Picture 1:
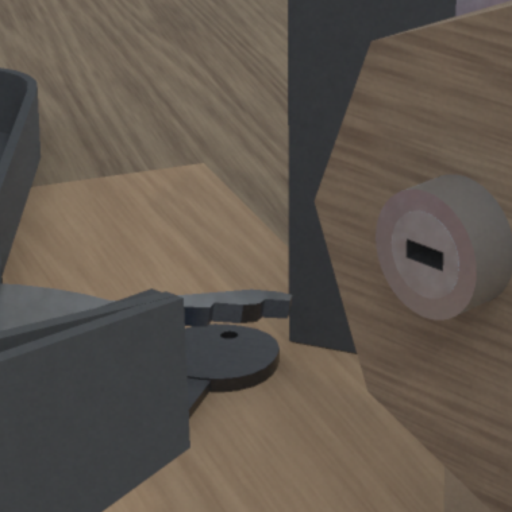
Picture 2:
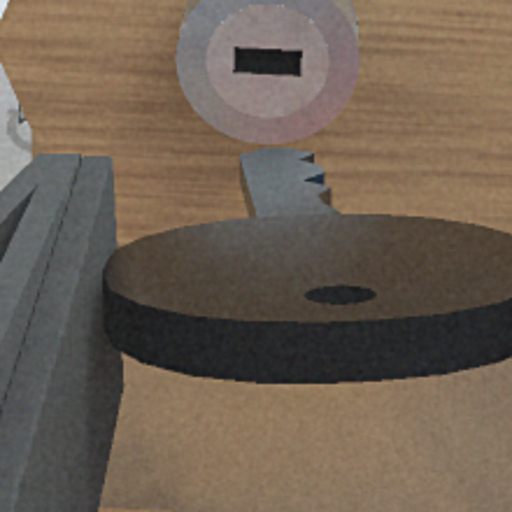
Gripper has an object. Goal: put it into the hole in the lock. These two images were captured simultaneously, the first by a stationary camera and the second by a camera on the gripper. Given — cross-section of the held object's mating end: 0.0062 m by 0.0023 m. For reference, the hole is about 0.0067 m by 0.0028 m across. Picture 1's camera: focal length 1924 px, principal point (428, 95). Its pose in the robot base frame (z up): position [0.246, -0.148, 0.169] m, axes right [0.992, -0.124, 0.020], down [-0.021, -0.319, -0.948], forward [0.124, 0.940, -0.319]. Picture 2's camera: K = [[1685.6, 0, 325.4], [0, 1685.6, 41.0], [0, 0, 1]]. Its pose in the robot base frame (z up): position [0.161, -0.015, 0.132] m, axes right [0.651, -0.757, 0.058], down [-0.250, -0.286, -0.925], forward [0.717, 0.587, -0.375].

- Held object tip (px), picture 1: (285, 302)
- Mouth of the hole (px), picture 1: (424, 254)
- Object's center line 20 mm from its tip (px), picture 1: (174, 312)
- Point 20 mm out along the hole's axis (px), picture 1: (318, 299)
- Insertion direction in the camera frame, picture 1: [0.67, -0.22, 0.71]
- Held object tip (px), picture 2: (274, 161)
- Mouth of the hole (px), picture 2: (267, 61)
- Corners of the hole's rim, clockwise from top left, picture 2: (234, 46), (302, 50), (300, 76), (233, 72)
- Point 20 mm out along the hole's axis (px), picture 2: (260, 149)
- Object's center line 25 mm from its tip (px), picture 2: (300, 225)
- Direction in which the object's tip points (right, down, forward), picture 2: [-0.10, -0.11, 0.99]
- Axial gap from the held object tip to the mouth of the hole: 0.0270 m
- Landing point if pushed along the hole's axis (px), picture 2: (282, 40)
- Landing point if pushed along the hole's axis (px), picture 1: (432, 241)
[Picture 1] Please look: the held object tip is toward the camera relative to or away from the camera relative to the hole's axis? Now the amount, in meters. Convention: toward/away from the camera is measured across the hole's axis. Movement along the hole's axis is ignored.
0.0024 m toward
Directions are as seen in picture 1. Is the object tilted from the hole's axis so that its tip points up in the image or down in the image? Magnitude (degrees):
11° down
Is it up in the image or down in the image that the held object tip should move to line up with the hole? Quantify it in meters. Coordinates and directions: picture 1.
0.0012 m down
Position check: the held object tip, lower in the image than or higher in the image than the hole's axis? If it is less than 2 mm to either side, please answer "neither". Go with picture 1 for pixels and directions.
neither
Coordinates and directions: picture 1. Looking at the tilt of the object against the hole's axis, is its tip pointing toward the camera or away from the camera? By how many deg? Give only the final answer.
13° away
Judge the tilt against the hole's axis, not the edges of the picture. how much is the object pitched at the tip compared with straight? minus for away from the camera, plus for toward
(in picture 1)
-13°
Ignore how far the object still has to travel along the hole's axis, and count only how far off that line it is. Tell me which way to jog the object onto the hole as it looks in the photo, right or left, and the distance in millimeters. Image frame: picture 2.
Left, 1.3 millimeters
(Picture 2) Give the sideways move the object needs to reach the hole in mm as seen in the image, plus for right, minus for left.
-1.3 mm
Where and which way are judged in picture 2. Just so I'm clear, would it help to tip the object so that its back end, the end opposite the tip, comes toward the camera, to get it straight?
No
